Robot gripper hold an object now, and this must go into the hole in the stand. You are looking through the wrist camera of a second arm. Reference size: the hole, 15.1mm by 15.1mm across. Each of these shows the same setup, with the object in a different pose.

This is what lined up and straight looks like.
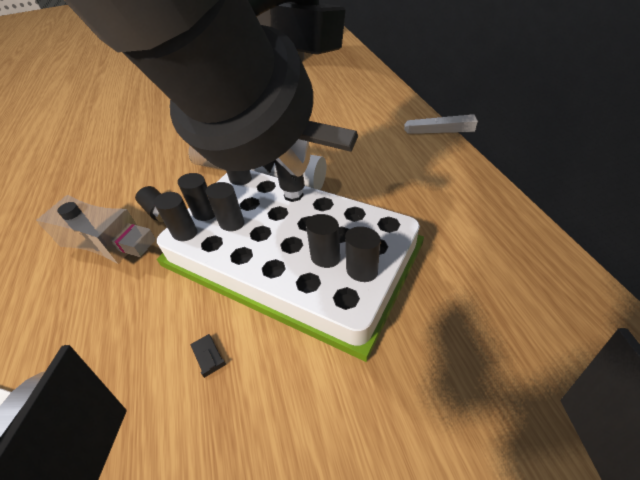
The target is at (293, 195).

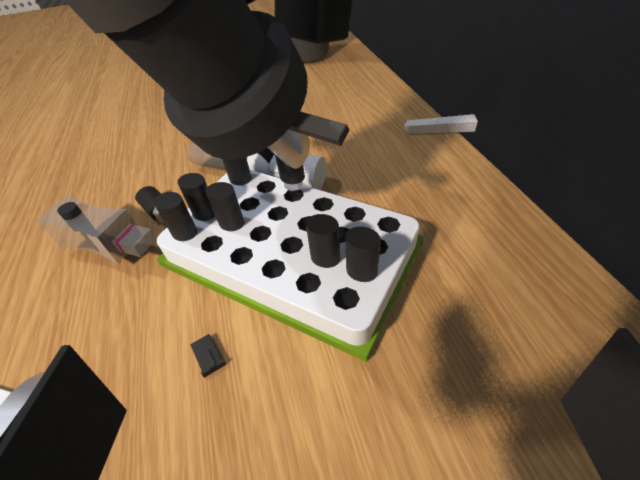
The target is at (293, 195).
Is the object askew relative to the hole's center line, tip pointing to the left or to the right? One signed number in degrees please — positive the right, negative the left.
+1
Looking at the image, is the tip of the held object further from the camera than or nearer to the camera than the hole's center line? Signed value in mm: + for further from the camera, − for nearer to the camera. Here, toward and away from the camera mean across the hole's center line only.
+1.8
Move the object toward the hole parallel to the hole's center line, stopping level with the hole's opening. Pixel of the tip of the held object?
(295, 193)
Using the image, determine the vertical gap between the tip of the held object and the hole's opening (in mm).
8.4 mm

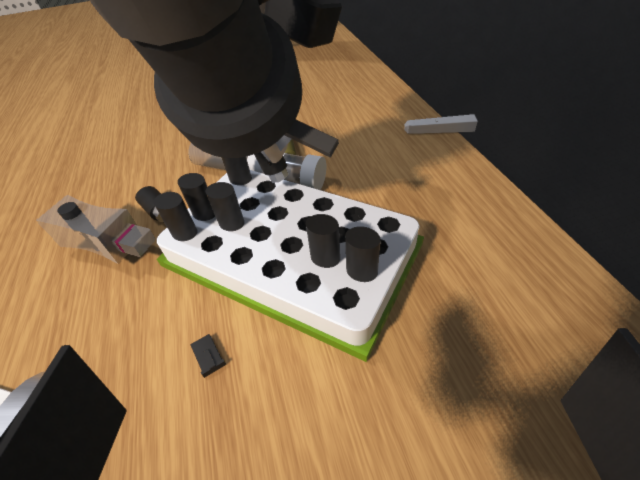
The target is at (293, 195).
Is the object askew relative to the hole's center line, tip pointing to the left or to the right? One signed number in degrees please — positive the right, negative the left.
+15
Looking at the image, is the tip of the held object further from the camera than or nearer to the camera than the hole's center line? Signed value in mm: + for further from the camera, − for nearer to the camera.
+9.3
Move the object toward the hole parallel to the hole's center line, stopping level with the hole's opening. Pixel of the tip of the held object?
(282, 189)
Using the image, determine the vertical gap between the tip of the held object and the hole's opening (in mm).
11.4 mm

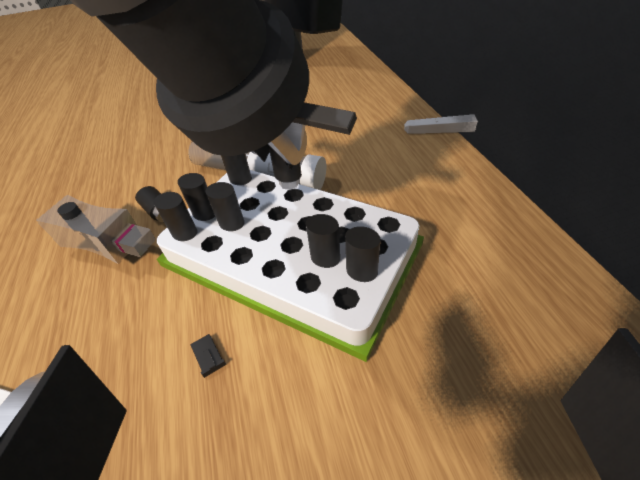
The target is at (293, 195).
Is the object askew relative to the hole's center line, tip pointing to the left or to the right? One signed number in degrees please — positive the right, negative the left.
0
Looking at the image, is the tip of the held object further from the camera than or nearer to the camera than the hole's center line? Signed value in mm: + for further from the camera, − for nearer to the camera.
-4.2
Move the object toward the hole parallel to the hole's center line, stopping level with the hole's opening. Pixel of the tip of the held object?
(292, 199)
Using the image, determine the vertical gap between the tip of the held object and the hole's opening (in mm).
14.6 mm

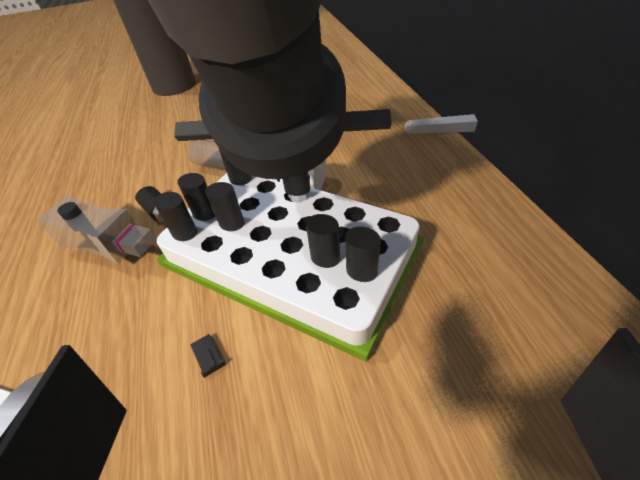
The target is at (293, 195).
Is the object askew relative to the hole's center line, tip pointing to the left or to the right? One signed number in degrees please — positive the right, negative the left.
0
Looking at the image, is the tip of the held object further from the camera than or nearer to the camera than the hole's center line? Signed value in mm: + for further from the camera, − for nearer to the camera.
-2.7
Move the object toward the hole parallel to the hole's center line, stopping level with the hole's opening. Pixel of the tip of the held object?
(298, 196)
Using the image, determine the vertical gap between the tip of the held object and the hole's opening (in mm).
0.2 mm

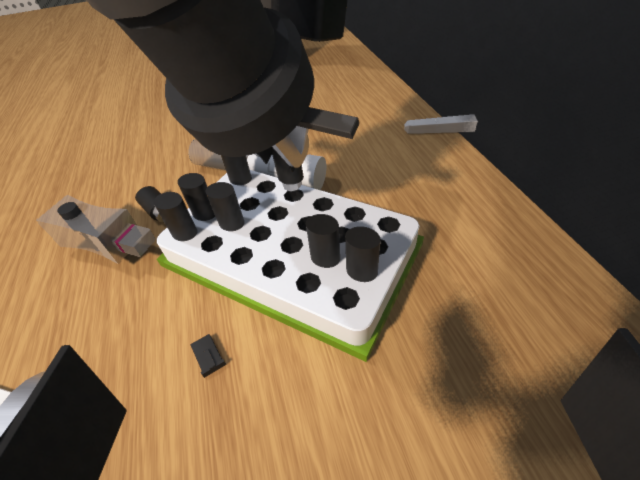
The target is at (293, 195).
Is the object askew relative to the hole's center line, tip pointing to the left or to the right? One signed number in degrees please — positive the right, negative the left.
+2
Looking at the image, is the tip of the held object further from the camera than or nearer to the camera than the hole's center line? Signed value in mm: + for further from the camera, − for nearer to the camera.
-0.2
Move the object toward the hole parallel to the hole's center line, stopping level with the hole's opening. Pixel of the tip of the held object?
(294, 195)
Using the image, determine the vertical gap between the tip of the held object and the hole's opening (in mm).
9.9 mm

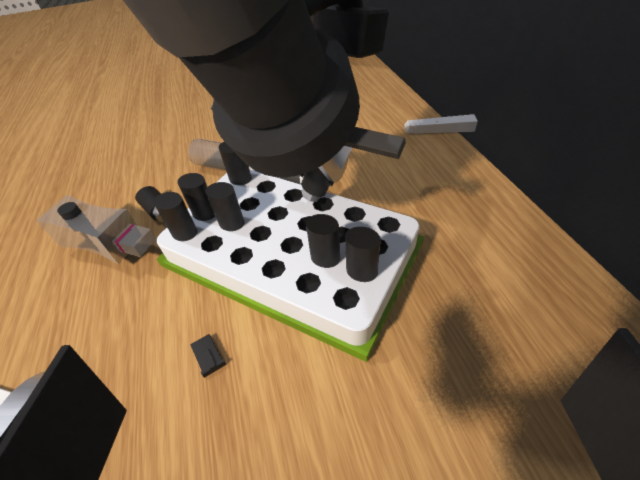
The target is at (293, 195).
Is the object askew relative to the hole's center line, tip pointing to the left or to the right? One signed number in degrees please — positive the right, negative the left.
-21
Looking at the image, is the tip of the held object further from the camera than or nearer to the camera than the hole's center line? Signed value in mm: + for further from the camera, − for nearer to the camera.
-6.7
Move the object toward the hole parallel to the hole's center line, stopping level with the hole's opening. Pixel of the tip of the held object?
(311, 198)
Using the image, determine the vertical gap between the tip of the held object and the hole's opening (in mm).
3.0 mm

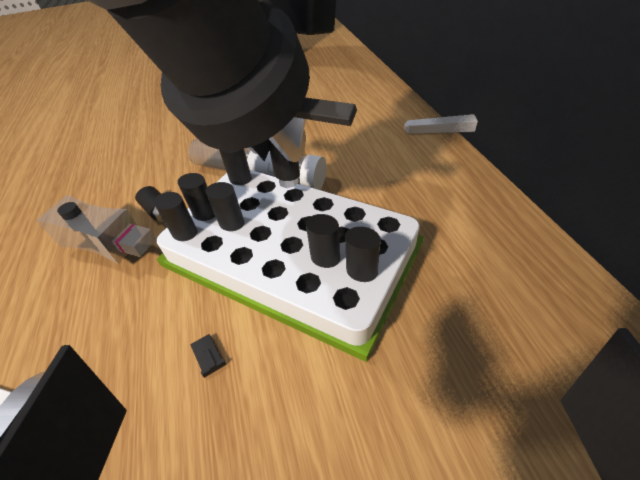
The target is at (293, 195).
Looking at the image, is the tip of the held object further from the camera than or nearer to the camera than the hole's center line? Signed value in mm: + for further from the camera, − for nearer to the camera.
+1.0
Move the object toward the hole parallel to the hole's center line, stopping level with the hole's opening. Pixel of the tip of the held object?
(290, 194)
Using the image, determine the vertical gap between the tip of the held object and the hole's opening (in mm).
11.8 mm
